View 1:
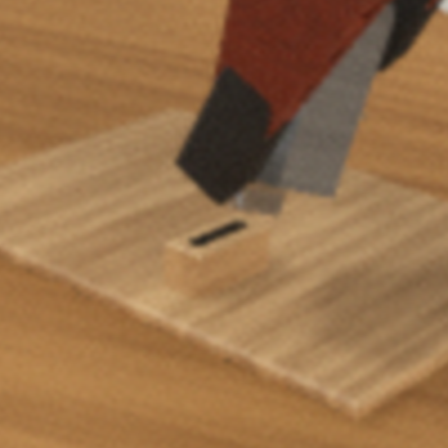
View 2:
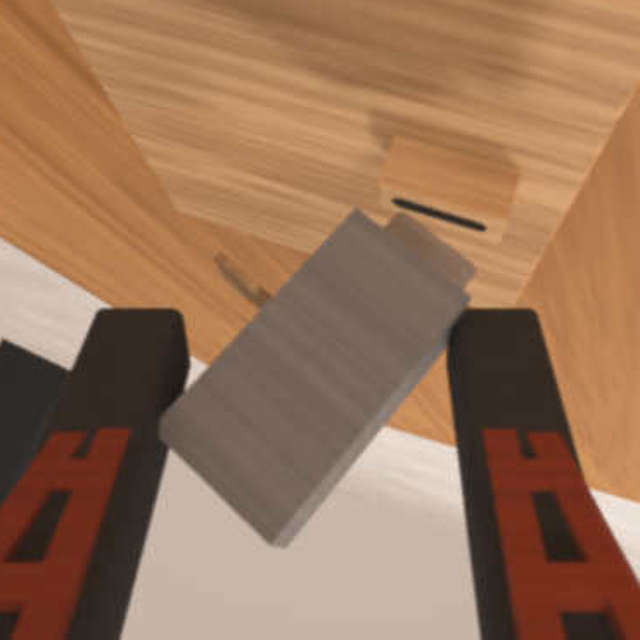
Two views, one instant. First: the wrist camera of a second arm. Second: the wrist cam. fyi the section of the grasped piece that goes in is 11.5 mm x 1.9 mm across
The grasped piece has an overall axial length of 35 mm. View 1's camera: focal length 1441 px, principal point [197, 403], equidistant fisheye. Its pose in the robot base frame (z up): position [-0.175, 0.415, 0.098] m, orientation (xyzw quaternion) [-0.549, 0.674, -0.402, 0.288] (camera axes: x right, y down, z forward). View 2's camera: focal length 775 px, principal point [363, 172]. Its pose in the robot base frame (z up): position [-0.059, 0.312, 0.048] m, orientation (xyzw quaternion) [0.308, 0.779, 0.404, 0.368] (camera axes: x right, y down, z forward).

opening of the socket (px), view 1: [219, 232]
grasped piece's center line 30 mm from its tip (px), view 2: [255, 452]
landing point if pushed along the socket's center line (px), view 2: [452, 193]
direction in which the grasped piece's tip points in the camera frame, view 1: [-0.30, 0.92, 0.25]
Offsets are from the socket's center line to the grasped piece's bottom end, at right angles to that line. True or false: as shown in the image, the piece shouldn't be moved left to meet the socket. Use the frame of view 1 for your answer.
False
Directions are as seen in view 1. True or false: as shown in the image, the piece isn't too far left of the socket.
True
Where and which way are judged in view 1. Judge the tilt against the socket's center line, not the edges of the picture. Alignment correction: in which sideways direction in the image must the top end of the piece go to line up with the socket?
Left
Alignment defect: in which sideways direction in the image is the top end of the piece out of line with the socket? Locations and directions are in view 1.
Right
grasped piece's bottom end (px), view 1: [254, 212]
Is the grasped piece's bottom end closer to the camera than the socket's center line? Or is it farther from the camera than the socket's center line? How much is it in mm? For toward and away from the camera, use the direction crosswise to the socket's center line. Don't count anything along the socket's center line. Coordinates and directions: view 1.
closer, 5.4 mm
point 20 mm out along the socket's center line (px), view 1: [227, 107]
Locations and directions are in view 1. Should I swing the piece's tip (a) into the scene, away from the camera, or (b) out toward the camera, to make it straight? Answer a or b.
a
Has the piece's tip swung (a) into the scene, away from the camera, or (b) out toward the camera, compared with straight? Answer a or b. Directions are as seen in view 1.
b
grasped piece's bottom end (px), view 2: [437, 240]
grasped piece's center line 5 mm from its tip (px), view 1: [265, 179]
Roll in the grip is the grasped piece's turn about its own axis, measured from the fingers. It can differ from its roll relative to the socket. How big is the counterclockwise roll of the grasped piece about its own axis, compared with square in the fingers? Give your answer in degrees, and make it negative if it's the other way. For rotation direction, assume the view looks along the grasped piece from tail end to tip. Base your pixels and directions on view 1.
0
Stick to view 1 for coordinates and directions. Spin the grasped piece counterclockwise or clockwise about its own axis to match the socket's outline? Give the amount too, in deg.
0 degrees
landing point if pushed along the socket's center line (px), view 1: [251, 250]
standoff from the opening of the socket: 6.1 mm
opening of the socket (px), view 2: [438, 214]
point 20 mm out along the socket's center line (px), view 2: [389, 366]
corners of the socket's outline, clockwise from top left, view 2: [392, 195], [487, 224], [484, 233], [391, 205]
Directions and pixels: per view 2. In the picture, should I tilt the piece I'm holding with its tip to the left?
Yes
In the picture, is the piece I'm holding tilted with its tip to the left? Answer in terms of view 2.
No
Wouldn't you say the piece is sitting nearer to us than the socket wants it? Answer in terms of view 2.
Yes
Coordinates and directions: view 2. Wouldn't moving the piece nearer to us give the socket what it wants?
No
